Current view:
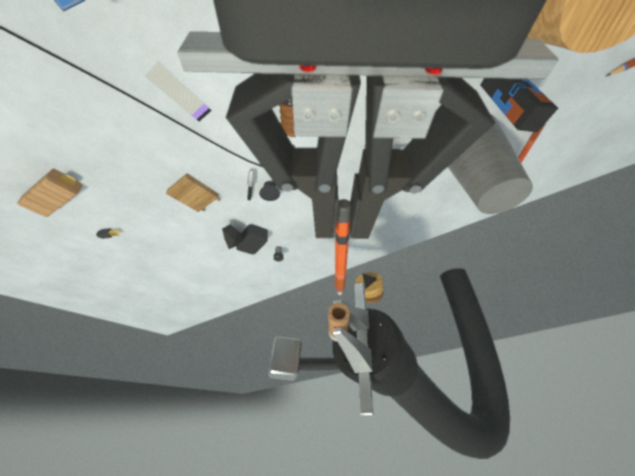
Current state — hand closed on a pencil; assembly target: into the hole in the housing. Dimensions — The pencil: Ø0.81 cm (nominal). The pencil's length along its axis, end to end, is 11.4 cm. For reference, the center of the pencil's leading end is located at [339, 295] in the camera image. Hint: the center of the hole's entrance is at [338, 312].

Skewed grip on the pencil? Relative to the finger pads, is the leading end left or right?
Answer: right

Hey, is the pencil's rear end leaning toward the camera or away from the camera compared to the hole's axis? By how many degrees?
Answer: 0°

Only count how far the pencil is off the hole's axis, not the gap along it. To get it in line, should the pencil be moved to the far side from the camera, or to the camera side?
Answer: To the camera side, 10 mm.

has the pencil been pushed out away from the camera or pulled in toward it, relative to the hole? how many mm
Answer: pushed out away from the camera, 10 mm
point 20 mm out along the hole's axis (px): [339, 303]
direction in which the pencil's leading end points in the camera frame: [0.05, 0.56, 0.83]
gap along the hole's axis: 13 mm
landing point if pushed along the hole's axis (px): [339, 301]
